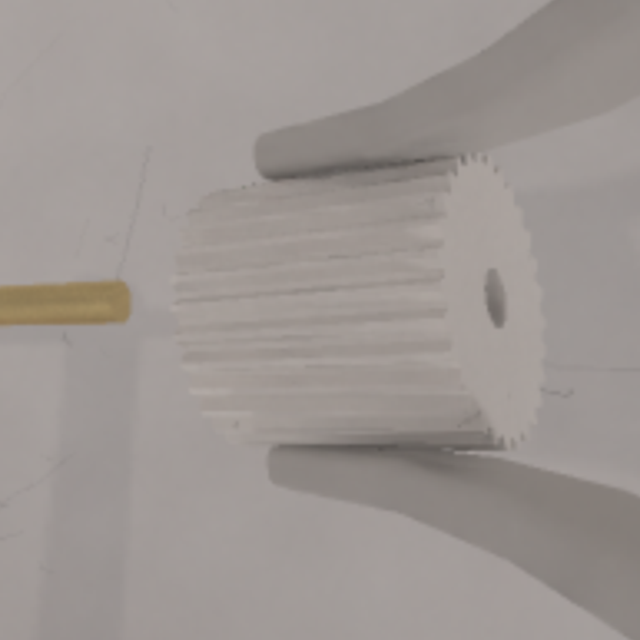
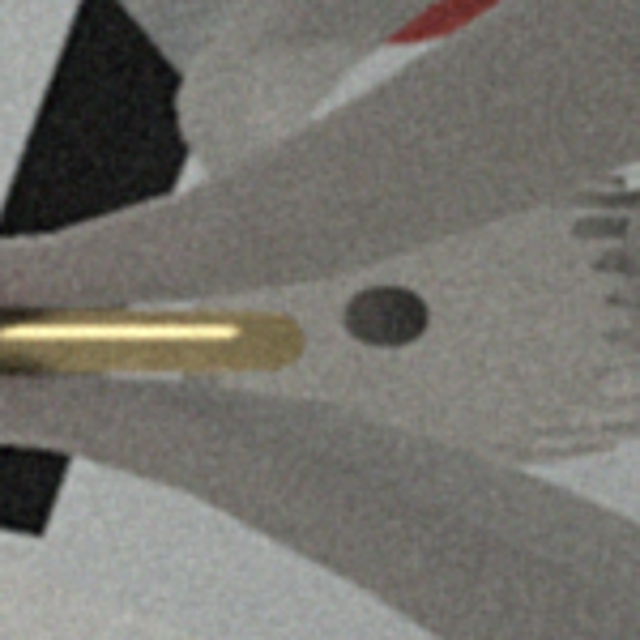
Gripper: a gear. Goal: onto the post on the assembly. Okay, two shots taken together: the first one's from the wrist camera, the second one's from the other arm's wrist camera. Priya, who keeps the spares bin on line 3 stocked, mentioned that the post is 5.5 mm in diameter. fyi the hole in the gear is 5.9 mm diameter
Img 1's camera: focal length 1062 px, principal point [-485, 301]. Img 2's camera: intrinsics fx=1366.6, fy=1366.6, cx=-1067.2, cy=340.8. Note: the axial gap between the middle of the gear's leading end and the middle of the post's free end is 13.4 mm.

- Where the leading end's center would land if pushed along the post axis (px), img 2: [290, 315]
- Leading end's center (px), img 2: [385, 316]
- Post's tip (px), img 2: [267, 341]
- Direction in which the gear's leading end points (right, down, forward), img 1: [-0.54, 0.09, 0.83]
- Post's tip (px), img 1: [121, 301]
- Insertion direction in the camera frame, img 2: [-0.95, 0.00, -0.30]
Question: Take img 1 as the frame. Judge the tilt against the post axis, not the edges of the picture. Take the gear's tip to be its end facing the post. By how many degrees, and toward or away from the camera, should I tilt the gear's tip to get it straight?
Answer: 2.3 degrees, toward the camera.
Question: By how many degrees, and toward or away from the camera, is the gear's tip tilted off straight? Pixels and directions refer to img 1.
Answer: 2.3 degrees, away from the camera.
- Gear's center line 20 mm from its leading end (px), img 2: [497, 313]
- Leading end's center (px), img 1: [236, 317]
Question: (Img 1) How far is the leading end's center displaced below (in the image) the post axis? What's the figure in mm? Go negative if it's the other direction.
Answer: 2.2
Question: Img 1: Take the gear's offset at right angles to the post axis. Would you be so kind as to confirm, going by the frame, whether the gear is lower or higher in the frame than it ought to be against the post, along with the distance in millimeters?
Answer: Lower, 2.2 mm
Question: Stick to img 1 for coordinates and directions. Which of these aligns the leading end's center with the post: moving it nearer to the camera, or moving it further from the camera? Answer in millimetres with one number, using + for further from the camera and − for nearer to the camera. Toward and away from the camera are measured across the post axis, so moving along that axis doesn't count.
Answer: 1.7
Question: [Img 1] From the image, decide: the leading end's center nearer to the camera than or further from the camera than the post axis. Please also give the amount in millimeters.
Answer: Nearer, 1.7 mm
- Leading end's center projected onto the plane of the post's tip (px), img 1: [115, 319]
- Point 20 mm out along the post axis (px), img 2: [406, 341]
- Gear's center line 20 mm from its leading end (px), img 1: [459, 300]
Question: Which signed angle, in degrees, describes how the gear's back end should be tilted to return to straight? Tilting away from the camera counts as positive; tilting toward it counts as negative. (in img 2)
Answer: -3.8°
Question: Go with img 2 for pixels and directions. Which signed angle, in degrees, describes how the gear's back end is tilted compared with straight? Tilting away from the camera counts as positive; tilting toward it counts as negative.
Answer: +3.8°
